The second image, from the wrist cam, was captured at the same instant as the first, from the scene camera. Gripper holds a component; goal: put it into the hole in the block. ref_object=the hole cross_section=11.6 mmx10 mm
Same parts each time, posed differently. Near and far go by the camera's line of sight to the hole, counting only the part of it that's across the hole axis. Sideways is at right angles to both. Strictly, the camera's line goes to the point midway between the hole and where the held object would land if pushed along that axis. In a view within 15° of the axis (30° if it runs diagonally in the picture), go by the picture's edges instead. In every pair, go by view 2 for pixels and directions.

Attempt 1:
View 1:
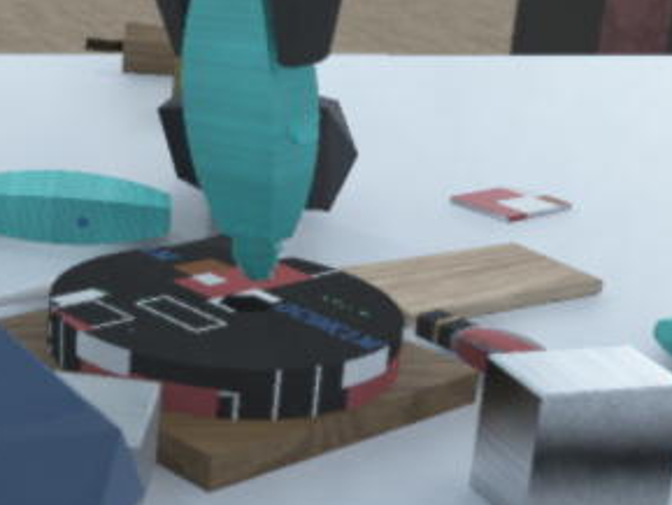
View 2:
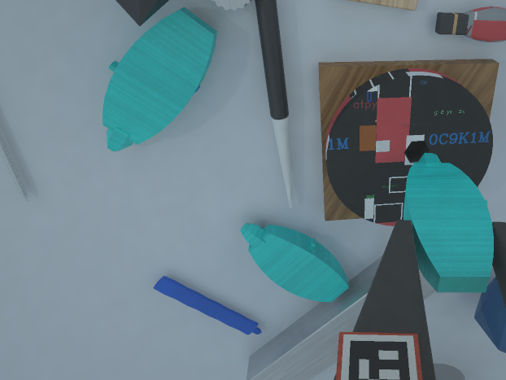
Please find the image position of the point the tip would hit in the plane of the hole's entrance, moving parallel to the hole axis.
(423, 150)

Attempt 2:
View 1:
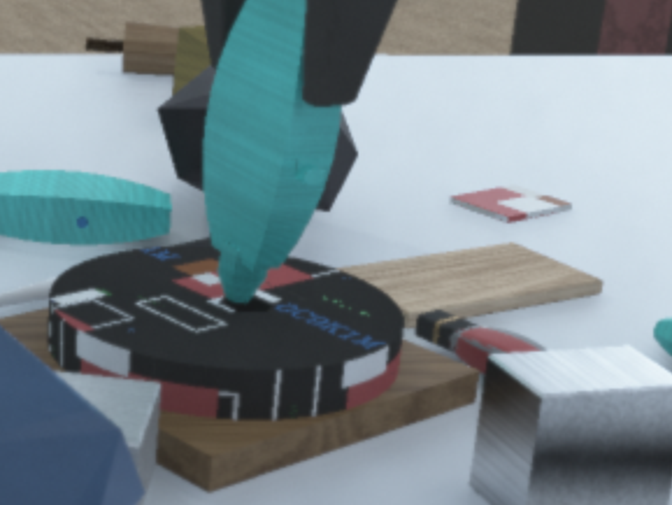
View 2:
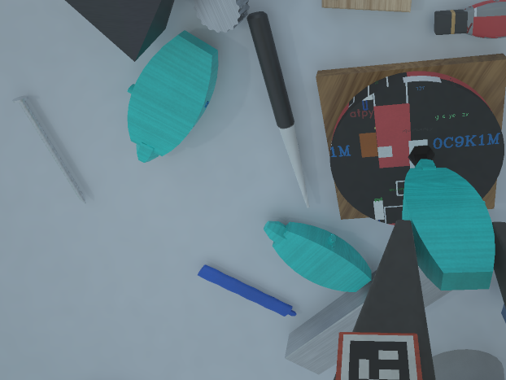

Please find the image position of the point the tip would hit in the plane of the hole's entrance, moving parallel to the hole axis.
(422, 161)
